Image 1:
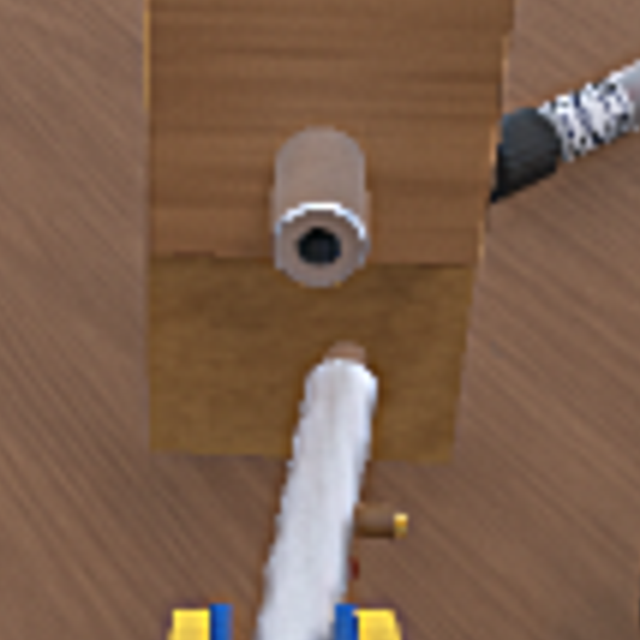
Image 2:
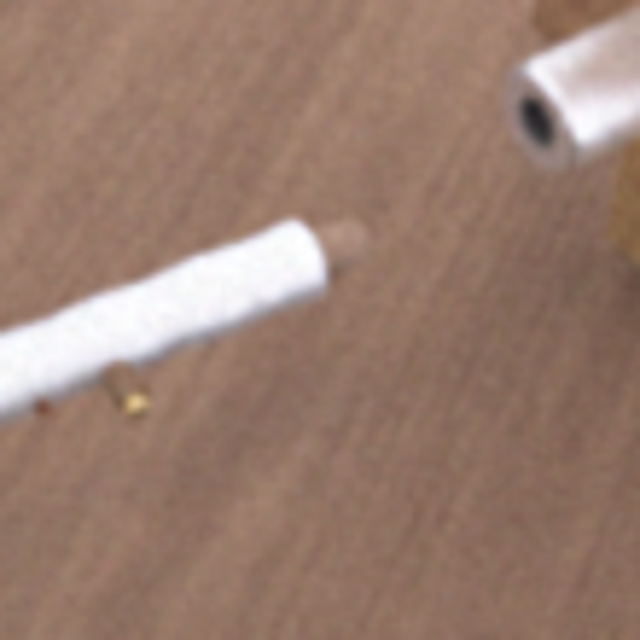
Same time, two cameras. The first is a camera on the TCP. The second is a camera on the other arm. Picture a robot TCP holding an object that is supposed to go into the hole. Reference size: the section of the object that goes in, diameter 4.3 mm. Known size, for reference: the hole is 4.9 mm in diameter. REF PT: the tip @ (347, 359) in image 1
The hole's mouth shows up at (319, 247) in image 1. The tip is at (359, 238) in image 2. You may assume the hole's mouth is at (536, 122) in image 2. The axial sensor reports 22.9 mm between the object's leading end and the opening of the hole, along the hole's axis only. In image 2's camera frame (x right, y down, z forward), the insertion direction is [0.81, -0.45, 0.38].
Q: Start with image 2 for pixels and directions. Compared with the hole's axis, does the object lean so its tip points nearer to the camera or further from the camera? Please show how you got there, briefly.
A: If it were straight, the object would be seen about 65° from end-on
It's seen about 68° from end-on
Its back end leans 68 - 65 = 3° further from the camera, so its tip points nearer to the camera
Answer: Nearer
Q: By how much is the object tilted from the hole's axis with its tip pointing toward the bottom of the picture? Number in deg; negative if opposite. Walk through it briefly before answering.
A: Tip at (359, 238)
30 mm back along its center line: (53, 360)
If it were straight, that would be at (71, 388)
The difference has a component of 32.9 px toward the top of the picture
At about 11.91 px/mm, that's 32.9 / 11.91 = 2.8 mm
Its back end leans asin(2.8 / 30) = 5° that way, so its tip points toward the bottom of the picture
Answer: 5
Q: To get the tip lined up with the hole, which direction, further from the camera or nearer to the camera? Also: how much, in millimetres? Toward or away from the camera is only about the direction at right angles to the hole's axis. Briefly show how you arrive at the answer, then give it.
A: Image 2: tip at (359, 238), hole at (536, 122)
Image 1: tip at (347, 359), hole at (319, 247)
Let g be the gap along the axis, d the offset away from image 2's camera, and s the offset downward in image 2
s ≈ 2.0 mm
In image 2 it looks 18.5 mm out along the axis: 0.86 g + 0.51 d = 18.5
In image 1 it looks 3.1 mm across the axis (right is positive): -0.61 d + 0.79 s = 3.1
Solving: g = 23.0 mm, d = -2.5 mm
Answer: 2.5 mm further
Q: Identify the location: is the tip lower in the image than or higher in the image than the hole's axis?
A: Lower
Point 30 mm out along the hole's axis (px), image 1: (316, 405)
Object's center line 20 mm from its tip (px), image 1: (325, 477)
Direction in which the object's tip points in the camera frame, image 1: [0.17, -0.65, 0.74]
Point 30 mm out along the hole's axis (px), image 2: (275, 257)
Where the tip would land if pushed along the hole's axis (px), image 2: (558, 135)
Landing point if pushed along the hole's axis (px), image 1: (346, 242)
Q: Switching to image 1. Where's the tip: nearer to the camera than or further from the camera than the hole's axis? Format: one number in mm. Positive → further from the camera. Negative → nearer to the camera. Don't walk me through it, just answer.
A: -0.7
